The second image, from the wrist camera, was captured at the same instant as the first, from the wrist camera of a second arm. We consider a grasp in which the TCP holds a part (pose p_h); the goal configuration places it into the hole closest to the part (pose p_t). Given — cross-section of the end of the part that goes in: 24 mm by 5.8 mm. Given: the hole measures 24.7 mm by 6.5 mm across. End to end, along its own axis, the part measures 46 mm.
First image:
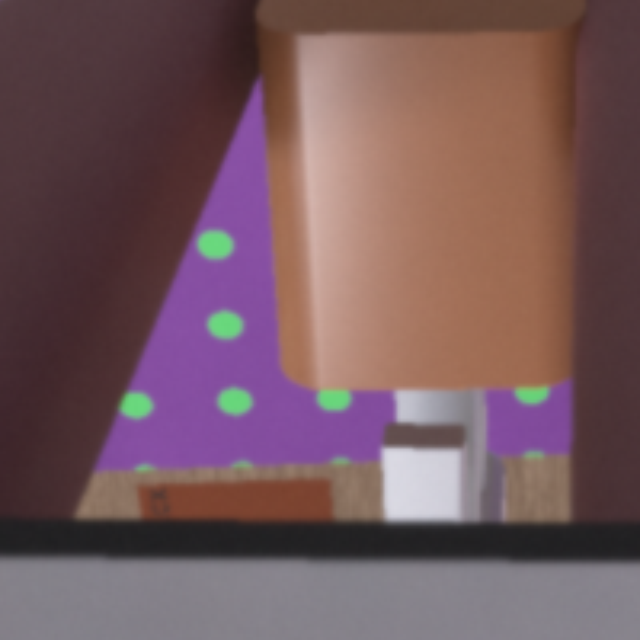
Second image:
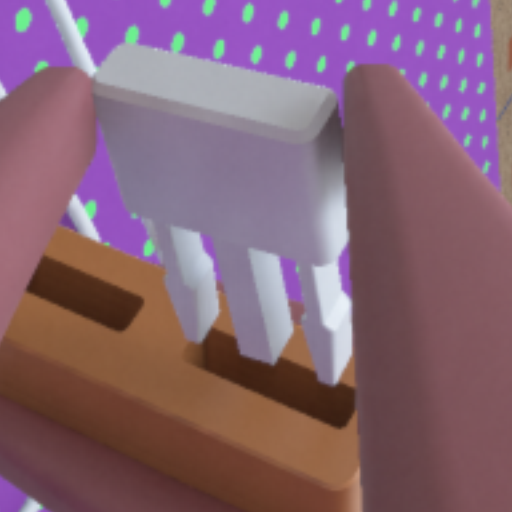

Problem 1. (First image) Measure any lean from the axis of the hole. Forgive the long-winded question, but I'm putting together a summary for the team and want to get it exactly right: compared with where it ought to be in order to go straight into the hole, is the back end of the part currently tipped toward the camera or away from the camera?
Away
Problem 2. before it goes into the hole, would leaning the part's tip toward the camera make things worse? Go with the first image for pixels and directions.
yes
